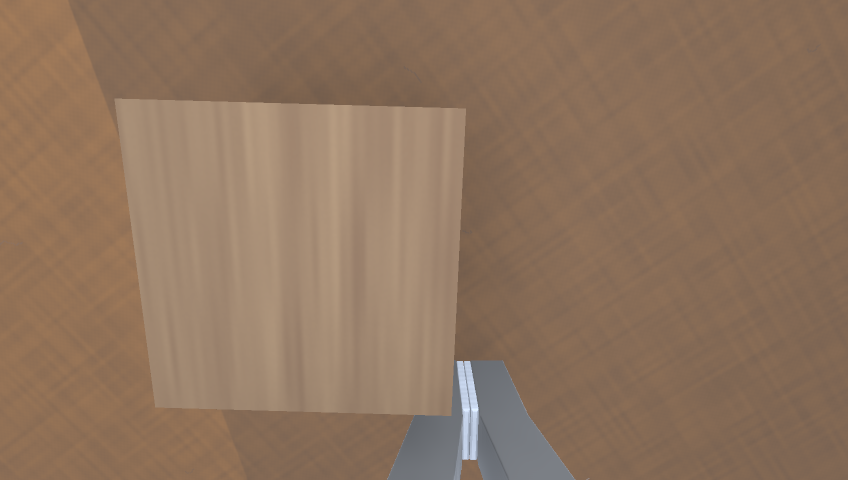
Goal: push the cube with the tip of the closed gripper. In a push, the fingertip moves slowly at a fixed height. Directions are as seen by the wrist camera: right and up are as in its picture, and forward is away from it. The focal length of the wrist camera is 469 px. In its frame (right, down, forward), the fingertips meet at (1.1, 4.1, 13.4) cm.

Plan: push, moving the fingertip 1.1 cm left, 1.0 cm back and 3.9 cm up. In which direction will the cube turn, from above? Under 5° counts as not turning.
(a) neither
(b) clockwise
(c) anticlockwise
c

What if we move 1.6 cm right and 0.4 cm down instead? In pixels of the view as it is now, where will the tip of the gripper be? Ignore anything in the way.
(517, 396)

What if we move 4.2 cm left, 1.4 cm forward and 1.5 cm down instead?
(326, 417)

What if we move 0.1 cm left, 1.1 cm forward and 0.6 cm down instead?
(455, 392)

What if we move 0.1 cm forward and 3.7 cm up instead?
(462, 251)
